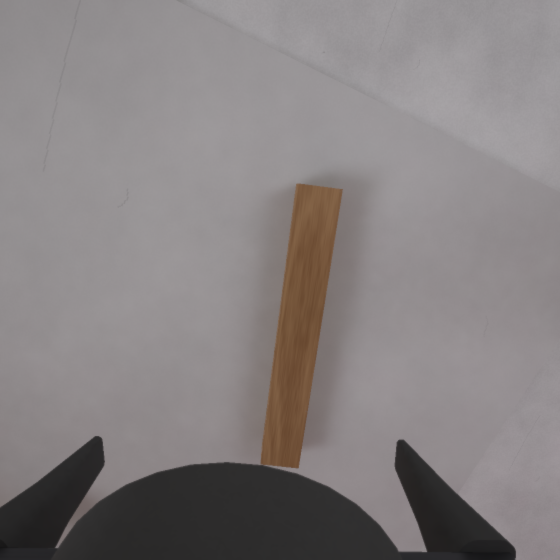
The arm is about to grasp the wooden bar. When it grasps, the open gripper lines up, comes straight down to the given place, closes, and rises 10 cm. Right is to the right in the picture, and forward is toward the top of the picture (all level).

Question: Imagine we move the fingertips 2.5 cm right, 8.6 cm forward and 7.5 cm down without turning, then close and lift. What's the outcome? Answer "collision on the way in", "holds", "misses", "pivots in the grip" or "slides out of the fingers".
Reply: holds
